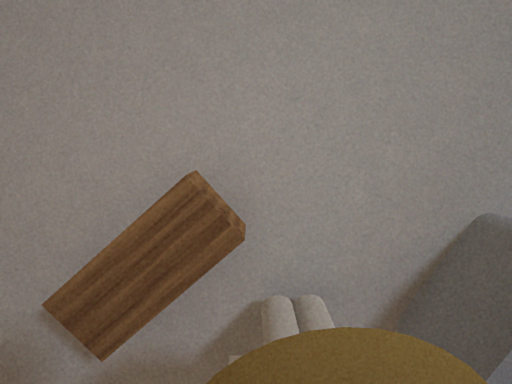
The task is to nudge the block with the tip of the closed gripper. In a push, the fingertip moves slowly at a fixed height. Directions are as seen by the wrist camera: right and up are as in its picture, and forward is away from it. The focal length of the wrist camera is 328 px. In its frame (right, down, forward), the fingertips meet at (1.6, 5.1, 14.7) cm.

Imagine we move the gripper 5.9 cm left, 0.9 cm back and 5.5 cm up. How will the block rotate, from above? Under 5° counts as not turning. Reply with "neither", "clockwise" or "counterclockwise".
counterclockwise

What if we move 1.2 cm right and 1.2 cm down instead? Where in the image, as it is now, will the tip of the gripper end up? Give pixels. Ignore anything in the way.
(319, 333)
